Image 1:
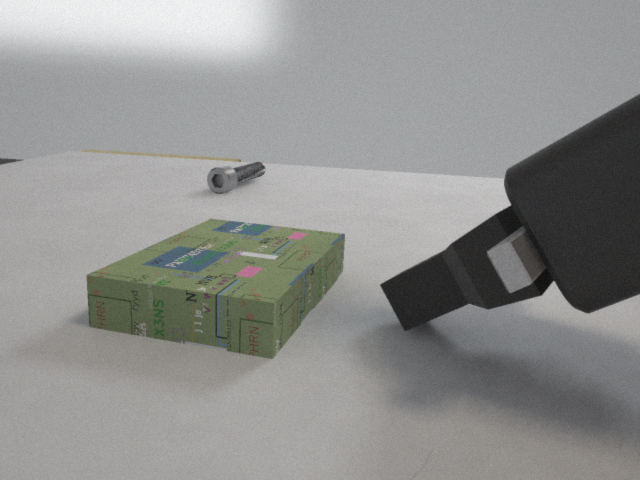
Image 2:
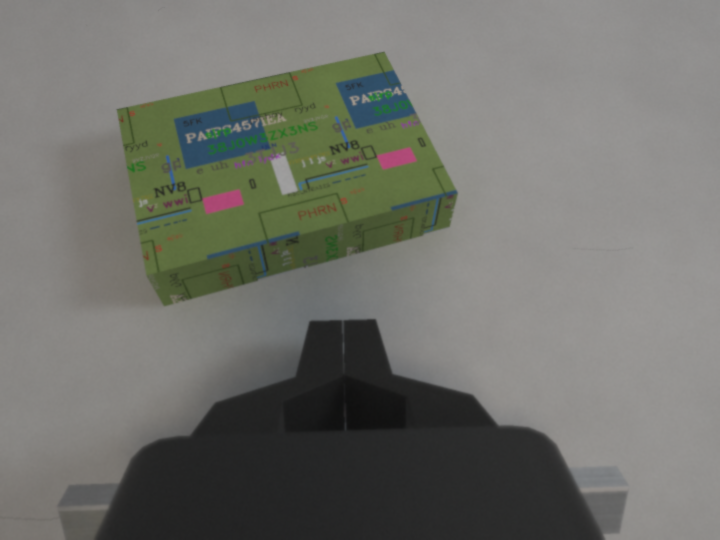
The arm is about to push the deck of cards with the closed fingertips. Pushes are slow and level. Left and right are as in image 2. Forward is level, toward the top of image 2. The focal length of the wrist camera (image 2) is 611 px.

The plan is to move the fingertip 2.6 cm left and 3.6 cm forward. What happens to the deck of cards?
It slides, and turns clockwise by about 15° (seen from above).
